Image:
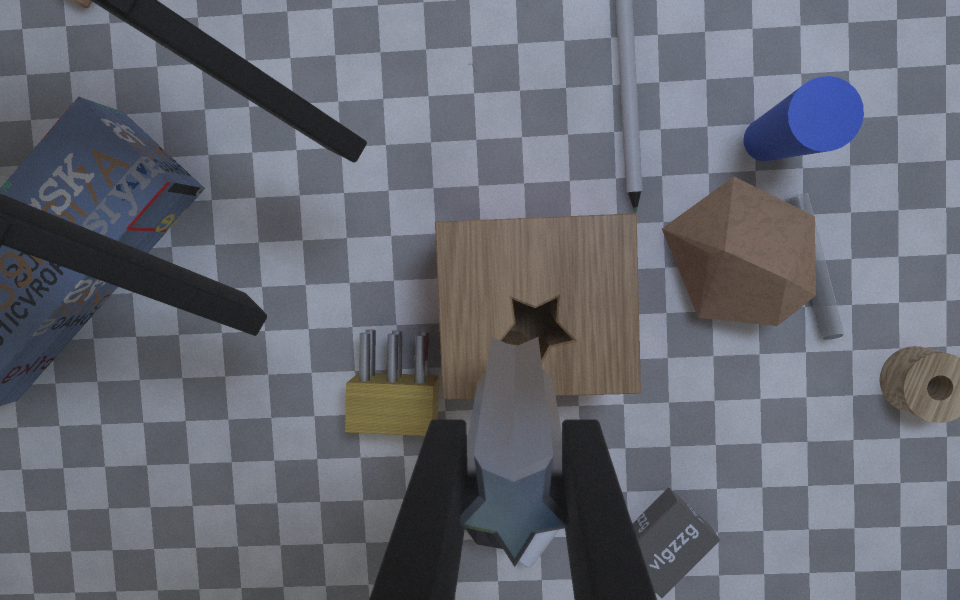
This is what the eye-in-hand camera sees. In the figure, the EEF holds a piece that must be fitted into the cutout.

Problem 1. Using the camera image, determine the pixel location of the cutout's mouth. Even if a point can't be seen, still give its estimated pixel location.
(535, 329)

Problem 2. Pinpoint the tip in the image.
(515, 366)

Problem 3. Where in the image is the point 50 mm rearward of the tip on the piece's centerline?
(514, 425)

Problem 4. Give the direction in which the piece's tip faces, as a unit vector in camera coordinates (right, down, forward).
[0.05, -0.18, 0.98]

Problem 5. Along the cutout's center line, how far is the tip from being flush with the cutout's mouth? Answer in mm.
Unclear when looking along the axis: about 30 to 57 mm. A side view would settle it.

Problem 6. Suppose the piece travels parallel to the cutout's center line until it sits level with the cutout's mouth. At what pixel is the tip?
(514, 347)

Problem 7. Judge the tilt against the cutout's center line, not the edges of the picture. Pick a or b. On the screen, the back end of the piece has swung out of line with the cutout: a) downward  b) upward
a

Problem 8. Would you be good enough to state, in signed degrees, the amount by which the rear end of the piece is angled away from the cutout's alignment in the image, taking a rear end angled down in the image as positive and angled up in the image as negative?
+6°

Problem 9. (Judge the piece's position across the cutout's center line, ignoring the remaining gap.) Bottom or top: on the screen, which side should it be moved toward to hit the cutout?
top

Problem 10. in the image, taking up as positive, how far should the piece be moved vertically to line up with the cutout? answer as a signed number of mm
+6.5 mm

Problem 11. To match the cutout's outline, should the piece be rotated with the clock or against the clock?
against
